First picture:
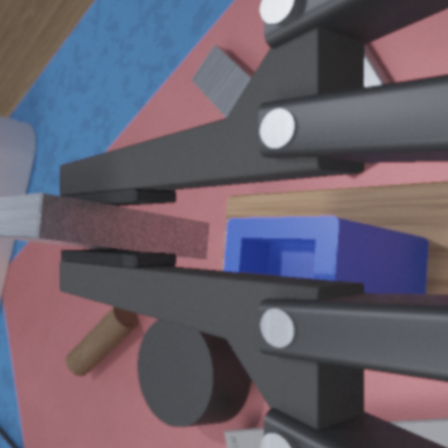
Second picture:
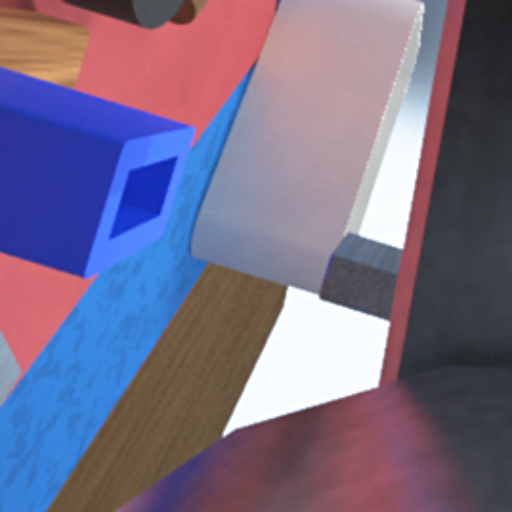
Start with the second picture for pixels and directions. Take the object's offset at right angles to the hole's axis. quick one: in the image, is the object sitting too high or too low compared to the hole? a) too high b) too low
b
